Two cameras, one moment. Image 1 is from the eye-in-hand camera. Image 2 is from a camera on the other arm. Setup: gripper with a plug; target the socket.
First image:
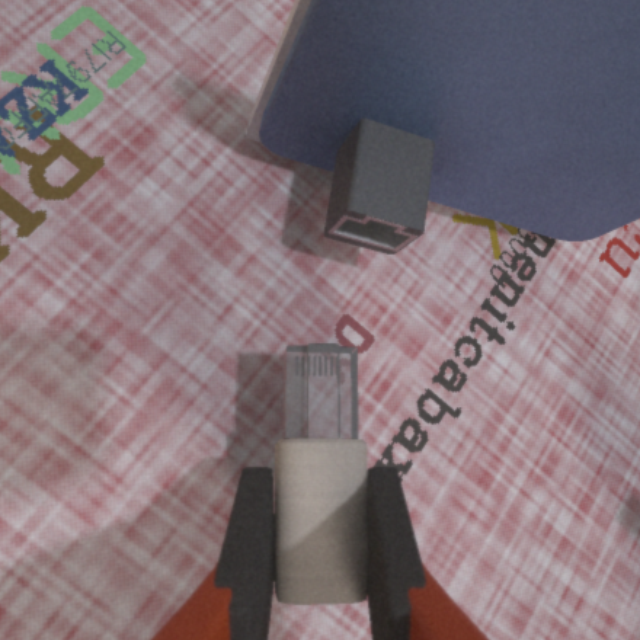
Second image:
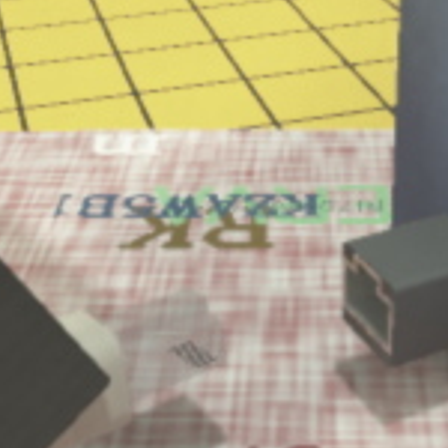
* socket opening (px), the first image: (371, 234)
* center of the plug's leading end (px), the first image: (319, 349)
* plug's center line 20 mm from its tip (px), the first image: (319, 472)
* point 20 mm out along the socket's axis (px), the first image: (356, 342)
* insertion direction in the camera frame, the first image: [0.15, -0.96, 0.25]
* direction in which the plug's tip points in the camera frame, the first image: [0.00, -0.97, 0.23]
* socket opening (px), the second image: (366, 304)
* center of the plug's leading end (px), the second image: (203, 327)
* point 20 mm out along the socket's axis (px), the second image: (238, 344)
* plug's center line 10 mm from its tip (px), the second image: (140, 352)
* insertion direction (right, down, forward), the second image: [0.89, -0.25, 0.39]
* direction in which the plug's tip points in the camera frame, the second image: [0.81, -0.29, 0.51]
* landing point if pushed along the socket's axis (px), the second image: (345, 284)
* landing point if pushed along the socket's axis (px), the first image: (339, 225)
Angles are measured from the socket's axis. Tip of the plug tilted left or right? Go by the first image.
Left
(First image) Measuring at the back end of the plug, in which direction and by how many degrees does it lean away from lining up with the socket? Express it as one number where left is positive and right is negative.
-9°
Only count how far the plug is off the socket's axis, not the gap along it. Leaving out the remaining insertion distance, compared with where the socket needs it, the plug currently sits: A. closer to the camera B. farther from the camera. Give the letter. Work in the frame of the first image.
A
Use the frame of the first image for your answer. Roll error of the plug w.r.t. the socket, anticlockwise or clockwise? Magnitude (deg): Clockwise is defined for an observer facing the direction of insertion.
11° anticlockwise
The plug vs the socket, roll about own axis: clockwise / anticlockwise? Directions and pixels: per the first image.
anticlockwise
